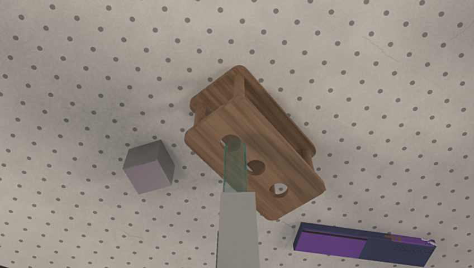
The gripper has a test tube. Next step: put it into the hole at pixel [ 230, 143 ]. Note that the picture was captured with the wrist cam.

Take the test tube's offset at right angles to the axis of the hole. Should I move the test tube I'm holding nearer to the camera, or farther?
I should move it farther.

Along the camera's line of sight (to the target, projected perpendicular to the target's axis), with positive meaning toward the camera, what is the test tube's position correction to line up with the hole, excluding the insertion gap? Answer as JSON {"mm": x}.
{"mm": -10.7}

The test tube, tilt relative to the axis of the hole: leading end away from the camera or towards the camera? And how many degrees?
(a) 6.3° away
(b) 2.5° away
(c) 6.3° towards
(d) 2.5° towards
a
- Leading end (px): (235, 146)
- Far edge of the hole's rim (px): (230, 151)
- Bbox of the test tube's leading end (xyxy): [225, 138, 244, 155]
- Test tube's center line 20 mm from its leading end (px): (235, 173)
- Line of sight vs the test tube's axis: 29.2°
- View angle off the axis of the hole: 35.0°
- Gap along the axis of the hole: 18.0 mm
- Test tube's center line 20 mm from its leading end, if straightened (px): (235, 177)
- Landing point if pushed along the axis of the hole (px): (235, 123)
